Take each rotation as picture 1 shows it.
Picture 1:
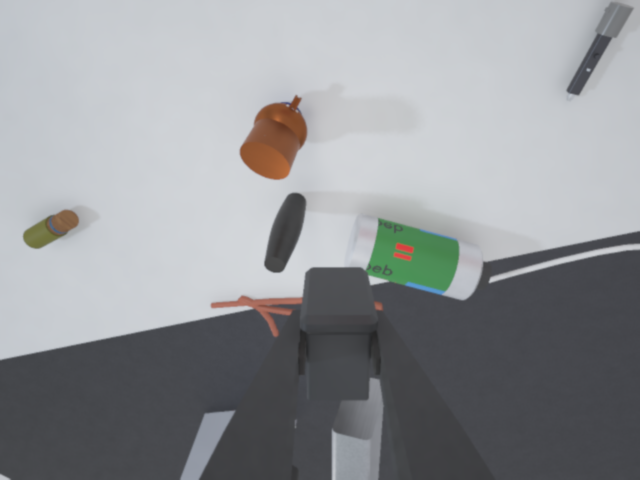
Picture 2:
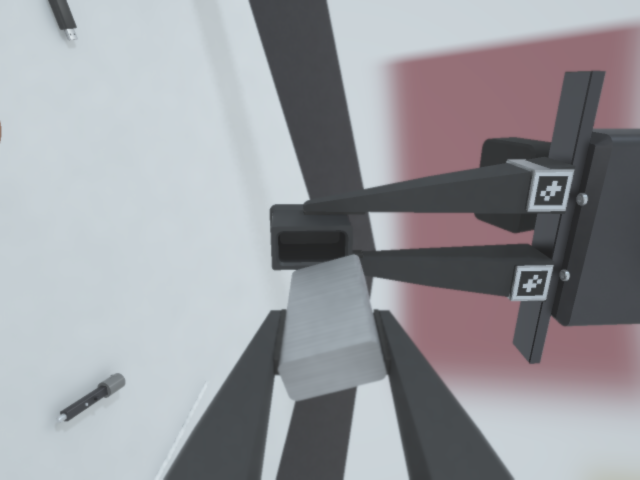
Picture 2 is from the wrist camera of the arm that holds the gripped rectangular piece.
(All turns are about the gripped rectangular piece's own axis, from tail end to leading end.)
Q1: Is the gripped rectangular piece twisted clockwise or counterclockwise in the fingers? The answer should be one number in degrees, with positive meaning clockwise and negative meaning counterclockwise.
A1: 17

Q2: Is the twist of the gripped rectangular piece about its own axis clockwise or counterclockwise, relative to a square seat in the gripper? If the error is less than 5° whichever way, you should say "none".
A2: Clockwise
